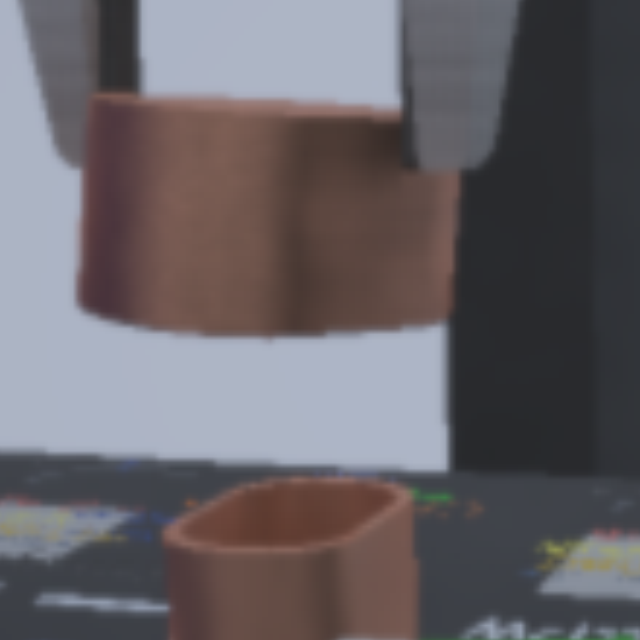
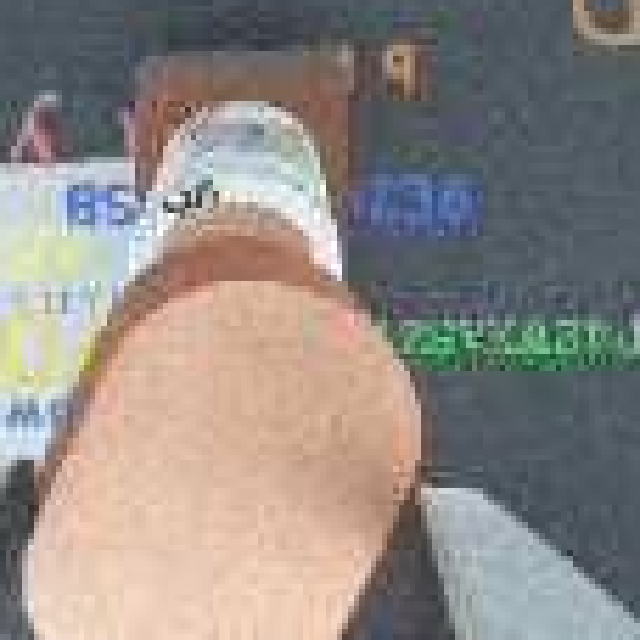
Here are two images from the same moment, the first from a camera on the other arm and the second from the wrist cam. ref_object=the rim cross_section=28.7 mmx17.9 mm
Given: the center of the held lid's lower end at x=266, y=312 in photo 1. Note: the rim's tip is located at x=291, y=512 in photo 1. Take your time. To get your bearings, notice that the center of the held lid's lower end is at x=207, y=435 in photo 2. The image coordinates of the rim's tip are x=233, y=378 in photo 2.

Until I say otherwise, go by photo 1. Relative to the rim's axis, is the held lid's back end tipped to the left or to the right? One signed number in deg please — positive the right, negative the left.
6
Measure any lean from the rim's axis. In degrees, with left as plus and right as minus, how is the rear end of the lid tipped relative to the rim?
-6°
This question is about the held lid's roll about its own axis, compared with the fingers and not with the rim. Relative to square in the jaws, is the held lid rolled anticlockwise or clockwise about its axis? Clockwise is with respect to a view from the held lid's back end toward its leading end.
clockwise
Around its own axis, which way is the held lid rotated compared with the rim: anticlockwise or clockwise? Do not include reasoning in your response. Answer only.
clockwise
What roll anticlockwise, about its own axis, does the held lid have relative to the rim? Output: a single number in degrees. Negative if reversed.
-26
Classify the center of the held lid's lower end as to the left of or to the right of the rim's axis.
left
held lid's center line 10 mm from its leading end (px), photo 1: x=273, y=200
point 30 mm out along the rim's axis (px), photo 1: x=279, y=177
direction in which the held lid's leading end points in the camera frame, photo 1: [-0.08, 0.99, 0.12]
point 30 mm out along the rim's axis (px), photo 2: x=227, y=493
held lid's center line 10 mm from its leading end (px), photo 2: x=215, y=473
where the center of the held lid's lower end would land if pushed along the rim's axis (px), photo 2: x=213, y=373
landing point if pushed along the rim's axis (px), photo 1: x=273, y=510
